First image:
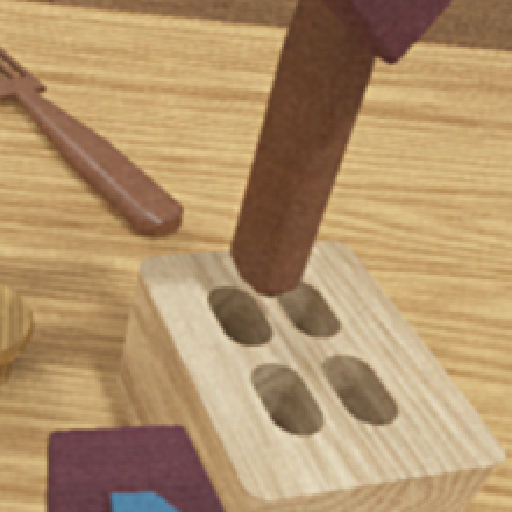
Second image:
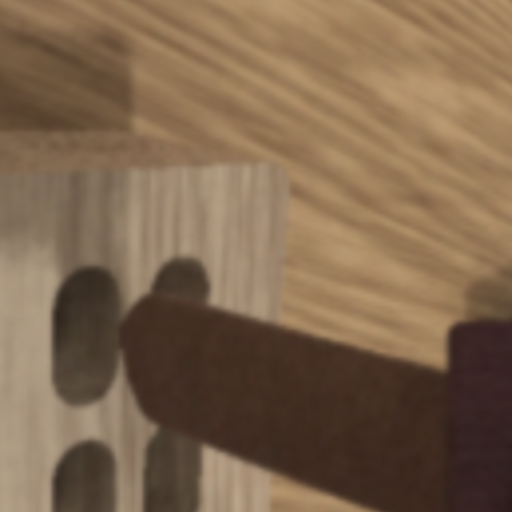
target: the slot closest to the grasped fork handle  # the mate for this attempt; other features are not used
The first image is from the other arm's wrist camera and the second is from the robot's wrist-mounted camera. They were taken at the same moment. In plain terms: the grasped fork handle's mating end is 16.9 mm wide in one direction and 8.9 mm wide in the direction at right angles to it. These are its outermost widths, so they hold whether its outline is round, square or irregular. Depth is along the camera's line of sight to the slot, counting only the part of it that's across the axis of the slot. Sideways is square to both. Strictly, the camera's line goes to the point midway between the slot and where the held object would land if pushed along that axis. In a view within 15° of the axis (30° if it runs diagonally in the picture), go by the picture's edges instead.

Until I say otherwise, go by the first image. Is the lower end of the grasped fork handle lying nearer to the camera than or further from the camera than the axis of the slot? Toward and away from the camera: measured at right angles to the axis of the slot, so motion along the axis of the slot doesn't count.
further
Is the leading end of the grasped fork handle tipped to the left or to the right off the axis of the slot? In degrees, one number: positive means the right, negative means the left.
1
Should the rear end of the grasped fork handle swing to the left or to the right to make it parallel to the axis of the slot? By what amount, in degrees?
right, 1°
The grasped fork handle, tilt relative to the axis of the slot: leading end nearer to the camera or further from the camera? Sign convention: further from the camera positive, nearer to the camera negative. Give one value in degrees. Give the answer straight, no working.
-2
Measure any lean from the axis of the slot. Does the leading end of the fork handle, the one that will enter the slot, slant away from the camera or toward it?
toward
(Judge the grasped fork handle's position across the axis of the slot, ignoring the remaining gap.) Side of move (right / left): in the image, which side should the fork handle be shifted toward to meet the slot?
Left
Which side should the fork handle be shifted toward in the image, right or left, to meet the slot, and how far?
Left, 2 mm
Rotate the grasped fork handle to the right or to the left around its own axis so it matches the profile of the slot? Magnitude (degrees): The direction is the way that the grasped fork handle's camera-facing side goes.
left, 13°
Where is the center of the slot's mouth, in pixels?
(239, 315)
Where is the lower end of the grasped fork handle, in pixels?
(259, 282)
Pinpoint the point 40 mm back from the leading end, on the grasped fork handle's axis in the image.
(318, 82)
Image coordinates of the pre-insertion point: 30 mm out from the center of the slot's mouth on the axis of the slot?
(280, 188)
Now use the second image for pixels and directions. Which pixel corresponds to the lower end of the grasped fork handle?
(139, 351)
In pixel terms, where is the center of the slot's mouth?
(86, 337)
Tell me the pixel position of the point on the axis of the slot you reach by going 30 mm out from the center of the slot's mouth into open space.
(246, 409)
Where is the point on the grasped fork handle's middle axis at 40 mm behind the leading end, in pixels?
(392, 438)
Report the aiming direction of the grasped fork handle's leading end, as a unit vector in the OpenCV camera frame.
[-0.79, -0.09, 0.61]
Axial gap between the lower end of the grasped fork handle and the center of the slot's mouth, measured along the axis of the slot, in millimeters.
8 mm
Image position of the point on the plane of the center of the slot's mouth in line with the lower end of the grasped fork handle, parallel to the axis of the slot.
(100, 334)
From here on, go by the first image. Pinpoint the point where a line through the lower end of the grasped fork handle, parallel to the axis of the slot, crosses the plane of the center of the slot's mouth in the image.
(249, 314)
